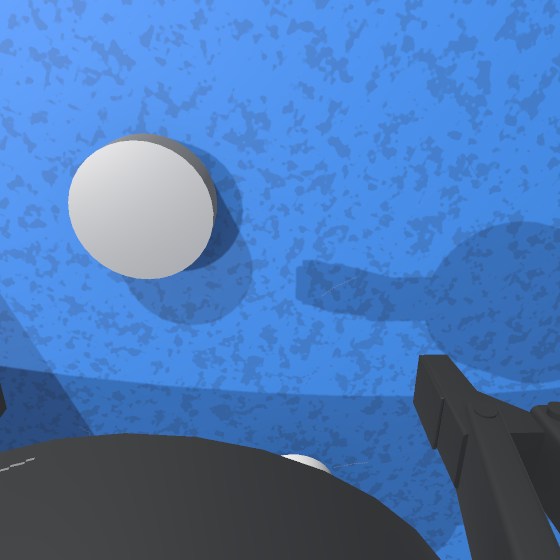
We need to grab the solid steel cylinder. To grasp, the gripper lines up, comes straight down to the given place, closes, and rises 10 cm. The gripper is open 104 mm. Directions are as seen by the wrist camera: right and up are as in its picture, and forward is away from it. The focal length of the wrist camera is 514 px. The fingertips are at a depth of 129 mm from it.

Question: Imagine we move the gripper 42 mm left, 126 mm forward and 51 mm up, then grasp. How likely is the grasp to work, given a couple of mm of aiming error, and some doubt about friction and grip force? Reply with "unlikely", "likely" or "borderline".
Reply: likely
